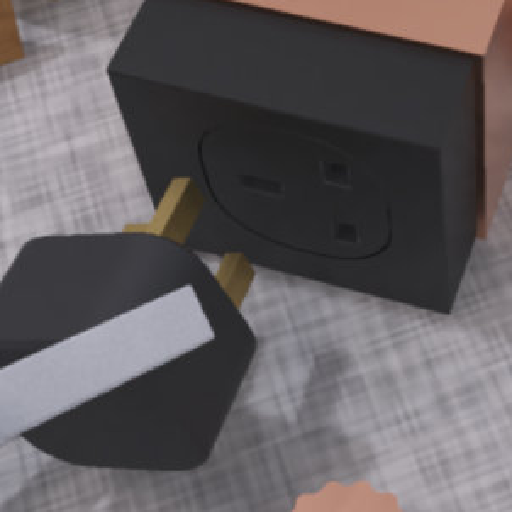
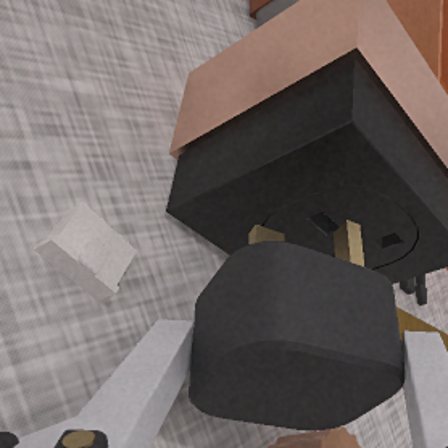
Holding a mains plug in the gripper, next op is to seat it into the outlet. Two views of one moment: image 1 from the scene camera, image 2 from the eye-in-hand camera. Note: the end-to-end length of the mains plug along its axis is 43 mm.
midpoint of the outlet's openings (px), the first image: (295, 194)
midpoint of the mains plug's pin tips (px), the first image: (177, 226)
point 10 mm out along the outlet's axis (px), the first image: (277, 235)
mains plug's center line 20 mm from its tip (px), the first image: (135, 307)
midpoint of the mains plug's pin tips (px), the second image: (292, 241)
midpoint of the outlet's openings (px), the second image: (339, 237)
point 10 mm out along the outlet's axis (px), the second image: (338, 265)
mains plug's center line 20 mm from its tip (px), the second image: (295, 306)
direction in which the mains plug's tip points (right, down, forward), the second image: [-0.08, -0.84, 0.53]
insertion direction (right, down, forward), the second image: [0.03, -0.87, 0.49]
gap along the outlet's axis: 0.0134 m
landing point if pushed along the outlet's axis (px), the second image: (296, 200)
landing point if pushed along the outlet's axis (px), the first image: (203, 172)
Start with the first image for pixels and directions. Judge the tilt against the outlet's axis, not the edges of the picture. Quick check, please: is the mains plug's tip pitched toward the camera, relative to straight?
No
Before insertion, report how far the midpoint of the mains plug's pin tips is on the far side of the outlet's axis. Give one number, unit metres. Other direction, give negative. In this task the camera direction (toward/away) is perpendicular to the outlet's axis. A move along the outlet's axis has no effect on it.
+0.0072
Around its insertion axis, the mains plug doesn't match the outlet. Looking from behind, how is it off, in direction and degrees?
Counter-clockwise by 22°
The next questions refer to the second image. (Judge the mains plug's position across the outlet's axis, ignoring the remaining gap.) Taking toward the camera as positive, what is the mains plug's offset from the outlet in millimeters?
15.4 mm
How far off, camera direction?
15.4 mm too close to the camera.
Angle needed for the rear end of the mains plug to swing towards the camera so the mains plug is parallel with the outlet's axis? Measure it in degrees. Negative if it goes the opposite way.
-4
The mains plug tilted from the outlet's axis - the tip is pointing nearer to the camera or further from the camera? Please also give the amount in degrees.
further, 4°
